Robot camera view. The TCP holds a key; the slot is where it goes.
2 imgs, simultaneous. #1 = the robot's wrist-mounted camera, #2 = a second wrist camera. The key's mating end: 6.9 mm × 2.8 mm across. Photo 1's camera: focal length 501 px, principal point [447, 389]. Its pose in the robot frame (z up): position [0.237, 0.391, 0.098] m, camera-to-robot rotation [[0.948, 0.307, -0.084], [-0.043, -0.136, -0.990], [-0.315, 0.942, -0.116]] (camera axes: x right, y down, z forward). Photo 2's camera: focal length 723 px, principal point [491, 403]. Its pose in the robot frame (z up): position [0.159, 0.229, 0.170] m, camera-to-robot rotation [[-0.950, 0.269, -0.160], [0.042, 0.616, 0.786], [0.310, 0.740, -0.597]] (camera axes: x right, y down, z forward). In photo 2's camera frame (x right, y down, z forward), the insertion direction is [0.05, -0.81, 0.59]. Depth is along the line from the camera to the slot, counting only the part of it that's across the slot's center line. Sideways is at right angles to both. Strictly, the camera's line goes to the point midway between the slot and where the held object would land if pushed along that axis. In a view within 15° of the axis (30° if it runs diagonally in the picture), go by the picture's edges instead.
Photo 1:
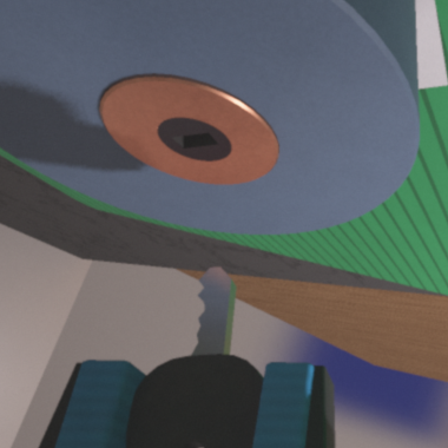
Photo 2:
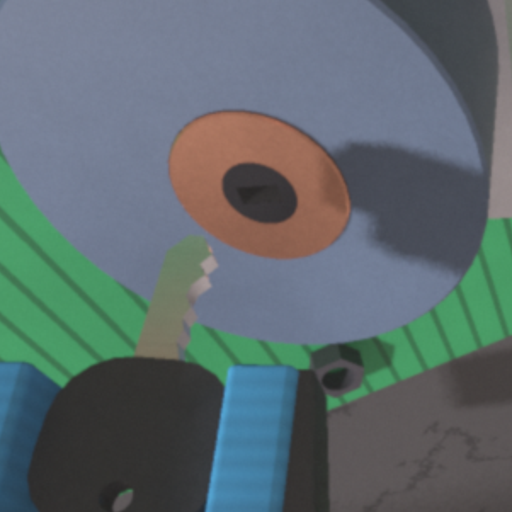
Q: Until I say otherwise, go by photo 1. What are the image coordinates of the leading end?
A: [218, 271]

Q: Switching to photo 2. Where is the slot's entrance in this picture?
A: [260, 194]

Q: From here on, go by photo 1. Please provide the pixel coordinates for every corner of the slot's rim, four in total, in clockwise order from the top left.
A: [171, 137], [208, 132], [218, 144], [183, 148]

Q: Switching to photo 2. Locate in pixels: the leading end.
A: [199, 241]

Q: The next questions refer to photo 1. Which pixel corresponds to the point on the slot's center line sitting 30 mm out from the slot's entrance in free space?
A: [188, 288]

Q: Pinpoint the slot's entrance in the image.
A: [195, 140]

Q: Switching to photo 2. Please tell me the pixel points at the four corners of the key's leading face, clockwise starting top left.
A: [189, 234], [203, 235], [210, 247], [196, 246]

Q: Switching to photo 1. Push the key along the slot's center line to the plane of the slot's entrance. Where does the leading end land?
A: [221, 169]

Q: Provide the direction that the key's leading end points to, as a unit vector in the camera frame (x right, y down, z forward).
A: [-0.08, -0.92, 0.37]

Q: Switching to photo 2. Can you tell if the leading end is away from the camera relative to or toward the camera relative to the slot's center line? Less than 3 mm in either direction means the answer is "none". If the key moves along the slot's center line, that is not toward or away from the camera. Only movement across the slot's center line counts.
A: Toward

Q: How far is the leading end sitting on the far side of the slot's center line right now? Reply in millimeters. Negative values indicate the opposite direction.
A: -7.5

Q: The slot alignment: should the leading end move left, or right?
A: Right

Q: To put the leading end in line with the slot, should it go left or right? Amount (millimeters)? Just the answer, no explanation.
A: Right, 5.6 mm

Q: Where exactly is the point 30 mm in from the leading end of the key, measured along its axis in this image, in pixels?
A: [142, 434]

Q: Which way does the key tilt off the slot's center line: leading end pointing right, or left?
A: Left

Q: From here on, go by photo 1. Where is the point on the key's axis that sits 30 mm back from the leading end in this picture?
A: [202, 409]

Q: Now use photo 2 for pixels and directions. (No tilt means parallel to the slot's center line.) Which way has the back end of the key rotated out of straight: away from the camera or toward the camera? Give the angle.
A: Away from the camera, 12°

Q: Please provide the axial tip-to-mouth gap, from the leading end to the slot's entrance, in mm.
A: 22.8 mm

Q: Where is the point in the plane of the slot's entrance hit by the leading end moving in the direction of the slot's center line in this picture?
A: [239, 146]
